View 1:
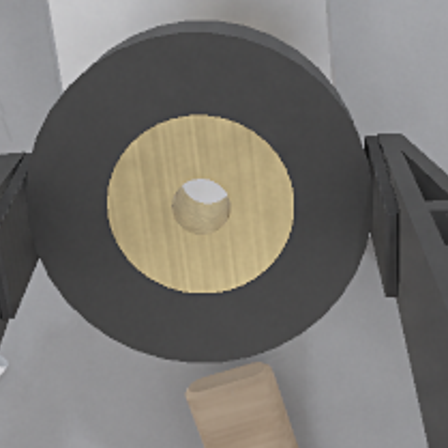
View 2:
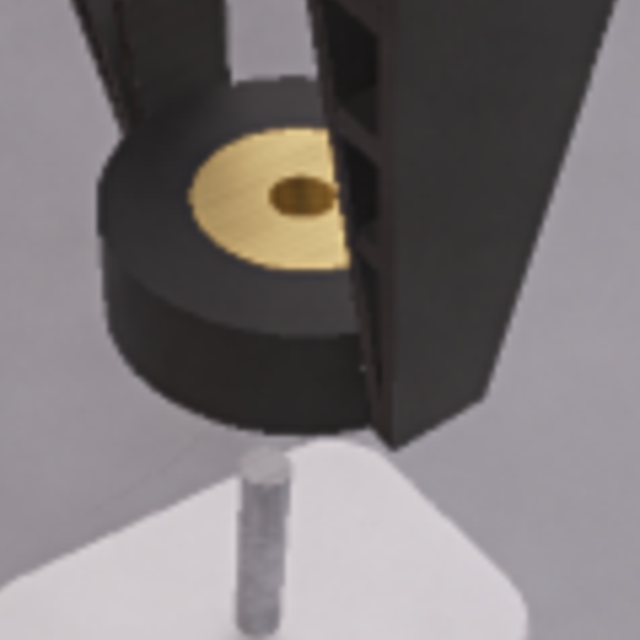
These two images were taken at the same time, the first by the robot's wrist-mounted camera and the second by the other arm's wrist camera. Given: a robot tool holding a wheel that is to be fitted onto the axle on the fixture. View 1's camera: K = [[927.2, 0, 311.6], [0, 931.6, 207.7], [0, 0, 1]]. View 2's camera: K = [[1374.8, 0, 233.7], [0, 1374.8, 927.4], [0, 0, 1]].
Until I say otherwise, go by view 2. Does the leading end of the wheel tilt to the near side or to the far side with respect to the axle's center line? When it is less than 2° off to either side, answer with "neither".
neither
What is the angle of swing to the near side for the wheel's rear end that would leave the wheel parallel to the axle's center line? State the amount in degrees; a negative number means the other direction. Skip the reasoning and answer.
0
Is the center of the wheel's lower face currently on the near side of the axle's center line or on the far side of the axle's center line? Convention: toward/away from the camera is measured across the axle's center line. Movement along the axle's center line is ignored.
near side
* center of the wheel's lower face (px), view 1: (207,178)
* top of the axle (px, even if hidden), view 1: (190,136)
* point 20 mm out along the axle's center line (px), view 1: (180,164)
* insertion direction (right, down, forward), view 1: [-0.05, -0.29, 0.95]
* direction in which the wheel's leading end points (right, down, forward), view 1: [-0.05, -0.31, 0.95]
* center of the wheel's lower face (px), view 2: (296,306)
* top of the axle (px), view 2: (266,466)
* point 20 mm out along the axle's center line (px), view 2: (273,342)
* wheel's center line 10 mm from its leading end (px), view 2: (300,228)
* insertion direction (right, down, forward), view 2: [-0.02, 0.48, 0.88]
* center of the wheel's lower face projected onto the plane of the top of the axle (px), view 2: (283,487)
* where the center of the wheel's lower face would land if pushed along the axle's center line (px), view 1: (217,135)
